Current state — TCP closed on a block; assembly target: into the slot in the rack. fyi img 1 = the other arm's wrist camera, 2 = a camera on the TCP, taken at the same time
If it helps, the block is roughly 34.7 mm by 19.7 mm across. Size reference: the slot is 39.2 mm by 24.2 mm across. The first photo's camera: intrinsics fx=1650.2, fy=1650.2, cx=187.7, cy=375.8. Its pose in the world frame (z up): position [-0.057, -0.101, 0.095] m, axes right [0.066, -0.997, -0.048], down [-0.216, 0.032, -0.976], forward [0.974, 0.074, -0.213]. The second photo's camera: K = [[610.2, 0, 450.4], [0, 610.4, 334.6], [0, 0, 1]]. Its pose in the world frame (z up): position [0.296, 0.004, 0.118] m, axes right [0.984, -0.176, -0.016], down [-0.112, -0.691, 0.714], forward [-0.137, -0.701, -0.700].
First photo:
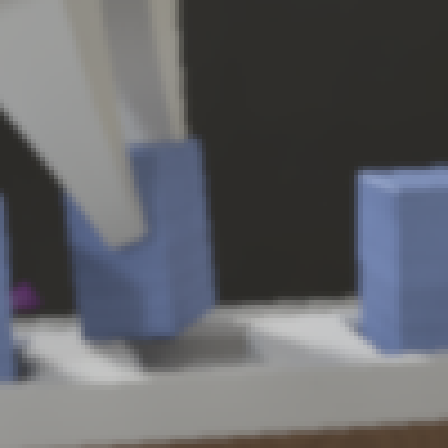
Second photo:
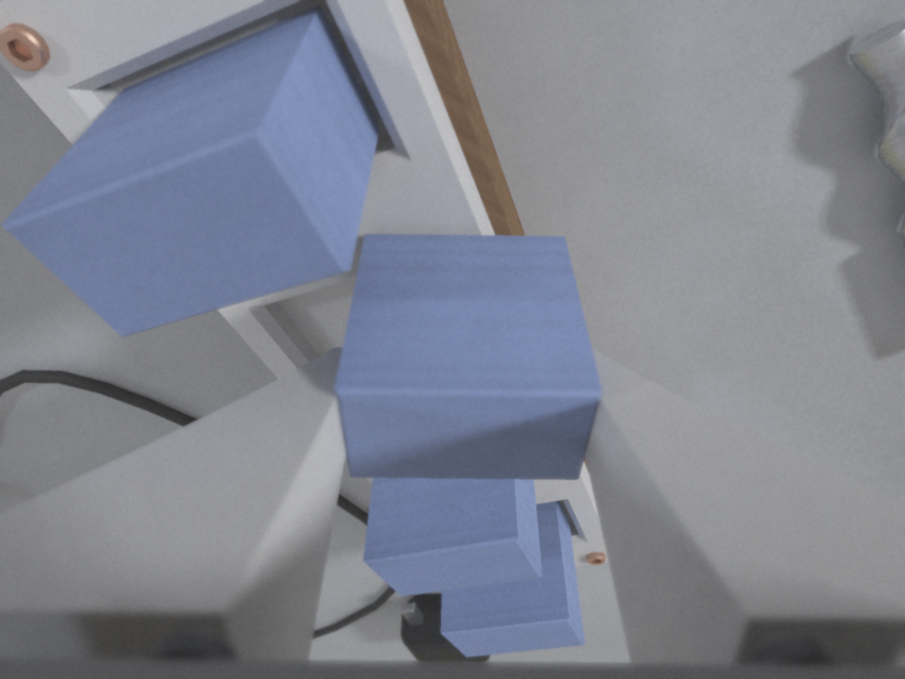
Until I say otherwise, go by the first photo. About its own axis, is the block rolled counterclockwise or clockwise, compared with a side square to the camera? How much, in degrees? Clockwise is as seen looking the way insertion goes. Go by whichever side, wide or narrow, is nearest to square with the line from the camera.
17° clockwise

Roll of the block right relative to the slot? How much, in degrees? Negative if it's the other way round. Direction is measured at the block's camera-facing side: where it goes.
-21

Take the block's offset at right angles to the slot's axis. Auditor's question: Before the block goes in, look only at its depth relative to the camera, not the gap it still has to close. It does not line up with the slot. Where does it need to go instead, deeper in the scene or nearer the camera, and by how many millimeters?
Nearer the camera, 21 mm

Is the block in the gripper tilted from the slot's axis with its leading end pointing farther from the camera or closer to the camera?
closer

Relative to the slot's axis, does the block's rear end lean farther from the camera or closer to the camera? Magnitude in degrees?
2° farther
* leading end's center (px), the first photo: (151, 325)
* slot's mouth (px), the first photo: (199, 346)
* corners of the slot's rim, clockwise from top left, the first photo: (130, 332), (244, 325), (275, 361), (147, 370)
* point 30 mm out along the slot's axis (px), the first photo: (191, 196)
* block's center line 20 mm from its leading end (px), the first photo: (141, 231)
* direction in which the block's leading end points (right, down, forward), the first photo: [0.10, 0.98, 0.19]
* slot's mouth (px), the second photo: (376, 329)
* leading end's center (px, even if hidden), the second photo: (463, 278)
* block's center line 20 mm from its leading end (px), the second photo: (464, 353)
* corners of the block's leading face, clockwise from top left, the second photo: (368, 234), (560, 237), (547, 317), (376, 315)
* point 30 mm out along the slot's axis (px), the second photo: (358, 455)
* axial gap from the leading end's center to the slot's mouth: 1 mm
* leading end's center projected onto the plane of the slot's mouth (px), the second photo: (463, 275)
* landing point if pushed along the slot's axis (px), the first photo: (151, 329)

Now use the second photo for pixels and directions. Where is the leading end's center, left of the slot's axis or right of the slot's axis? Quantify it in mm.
16 mm right

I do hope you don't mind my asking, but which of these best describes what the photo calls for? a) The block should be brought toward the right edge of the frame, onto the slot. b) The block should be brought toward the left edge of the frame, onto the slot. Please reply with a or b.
b
